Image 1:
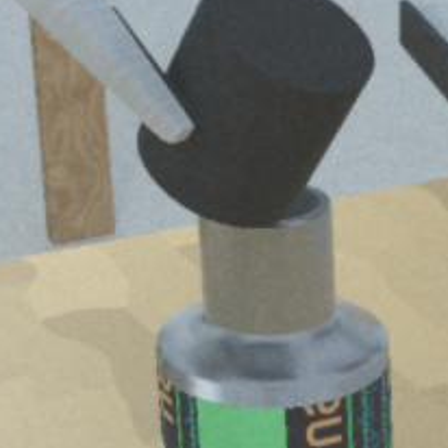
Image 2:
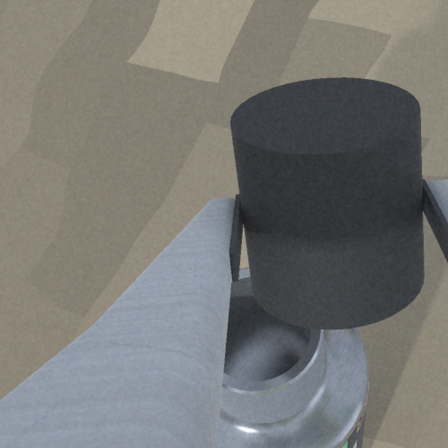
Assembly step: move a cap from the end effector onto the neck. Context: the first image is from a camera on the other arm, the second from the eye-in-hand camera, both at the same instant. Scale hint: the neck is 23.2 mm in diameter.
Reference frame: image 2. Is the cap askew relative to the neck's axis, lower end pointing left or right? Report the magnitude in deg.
0°
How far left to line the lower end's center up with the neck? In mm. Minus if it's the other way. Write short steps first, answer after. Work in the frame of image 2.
Lower end at (337, 278), neck at (256, 327)
Gap along the axis ≈ 11.3 mm
Pushed straight on, it lands at (337, 303)
Its miss has a component of 83.5 px right
Scale that way ≈ 5.8 px/mm
Offset = 83.5 / 5.8 = 14.4 mm
=> 14.4
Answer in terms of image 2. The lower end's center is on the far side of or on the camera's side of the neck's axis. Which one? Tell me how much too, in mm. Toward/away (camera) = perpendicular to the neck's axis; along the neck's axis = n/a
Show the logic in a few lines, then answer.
Image 2: lower end at (337, 278), neck at (256, 327)
Image 1: lower end at (217, 164), neck at (263, 202)
Let g be the gap along the axis, d the offset away from image 2's camera, and s the offset to the right in image 2
s ≈ 14.4 mm
In image 2 it looks 4.6 mm out along the axis: 0.35 g + 0.93 d - 0.12 s = 4.6
In image 1 it looks 6.3 mm out along the axis: 0.94 g - 0.22 d - 0.26 s = 6.3
Solving: g = 11.3 mm, d = 2.6 mm
=> 2.6 mm to the far side
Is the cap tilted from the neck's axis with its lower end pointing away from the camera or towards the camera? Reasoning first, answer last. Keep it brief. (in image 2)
If it were straight, the cap would be seen about 23° from end-on
It's seen about 56° from end-on
Its upper end leans 56 - 23 = 33° away from the camera, so its lower end points towards the camera
=> Towards
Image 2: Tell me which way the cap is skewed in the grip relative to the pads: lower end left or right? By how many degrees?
1° right
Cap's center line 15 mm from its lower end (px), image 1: (252, 97)
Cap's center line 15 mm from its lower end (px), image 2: (331, 197)
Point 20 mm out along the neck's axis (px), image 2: (246, 282)
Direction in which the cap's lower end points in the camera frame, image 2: [0.07, 0.88, 0.47]
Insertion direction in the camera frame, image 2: [0.01, 0.48, 0.88]
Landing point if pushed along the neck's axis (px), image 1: (220, 229)
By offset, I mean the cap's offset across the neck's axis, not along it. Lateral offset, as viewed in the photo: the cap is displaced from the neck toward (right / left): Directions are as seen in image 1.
Left
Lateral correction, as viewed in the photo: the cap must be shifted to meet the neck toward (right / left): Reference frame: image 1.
Right
